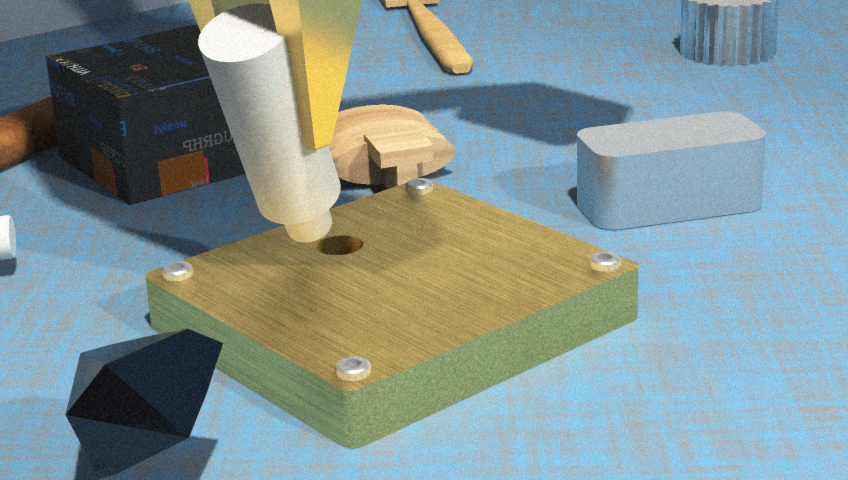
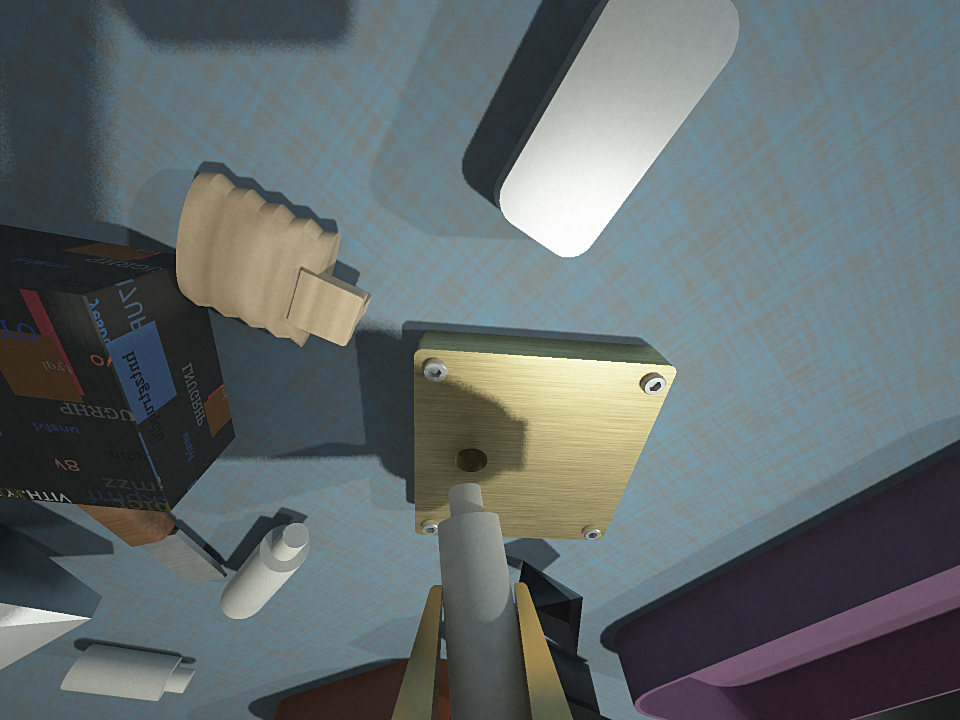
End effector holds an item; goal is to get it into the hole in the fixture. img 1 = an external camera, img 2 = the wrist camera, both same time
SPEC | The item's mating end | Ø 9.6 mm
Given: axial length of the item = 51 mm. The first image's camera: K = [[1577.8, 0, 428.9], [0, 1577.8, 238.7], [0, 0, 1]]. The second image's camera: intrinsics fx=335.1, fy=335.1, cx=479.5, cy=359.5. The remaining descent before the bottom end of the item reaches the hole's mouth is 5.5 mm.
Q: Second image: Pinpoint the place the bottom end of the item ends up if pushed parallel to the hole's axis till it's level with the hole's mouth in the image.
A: (464, 473)
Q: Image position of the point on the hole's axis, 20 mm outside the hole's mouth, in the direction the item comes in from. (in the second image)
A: (471, 520)
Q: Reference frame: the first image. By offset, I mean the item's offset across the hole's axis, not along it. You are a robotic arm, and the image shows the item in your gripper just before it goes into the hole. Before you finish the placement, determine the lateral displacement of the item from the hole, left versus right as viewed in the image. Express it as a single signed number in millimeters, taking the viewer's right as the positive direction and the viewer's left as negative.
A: -6 mm
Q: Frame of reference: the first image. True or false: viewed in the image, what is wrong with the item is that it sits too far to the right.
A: False
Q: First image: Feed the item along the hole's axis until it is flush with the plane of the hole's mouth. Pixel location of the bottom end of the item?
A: (311, 251)
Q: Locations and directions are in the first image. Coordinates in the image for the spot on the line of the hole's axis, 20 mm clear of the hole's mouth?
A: (333, 155)
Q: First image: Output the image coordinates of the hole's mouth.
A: (339, 245)
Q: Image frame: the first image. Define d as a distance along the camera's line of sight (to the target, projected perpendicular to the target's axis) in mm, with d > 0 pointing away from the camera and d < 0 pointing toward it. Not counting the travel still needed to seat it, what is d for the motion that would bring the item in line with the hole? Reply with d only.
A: 2
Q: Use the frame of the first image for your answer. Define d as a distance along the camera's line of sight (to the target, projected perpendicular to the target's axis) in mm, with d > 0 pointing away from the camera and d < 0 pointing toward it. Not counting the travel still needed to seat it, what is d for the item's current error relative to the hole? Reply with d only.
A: -2
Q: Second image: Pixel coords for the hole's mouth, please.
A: (471, 460)
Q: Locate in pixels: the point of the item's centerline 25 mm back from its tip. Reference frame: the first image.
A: (279, 136)
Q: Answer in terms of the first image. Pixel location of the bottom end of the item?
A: (310, 226)
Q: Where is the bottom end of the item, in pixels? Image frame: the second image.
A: (464, 488)
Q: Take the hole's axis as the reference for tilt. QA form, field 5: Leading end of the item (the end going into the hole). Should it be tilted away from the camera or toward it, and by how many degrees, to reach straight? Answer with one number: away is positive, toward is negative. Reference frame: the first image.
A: -20°
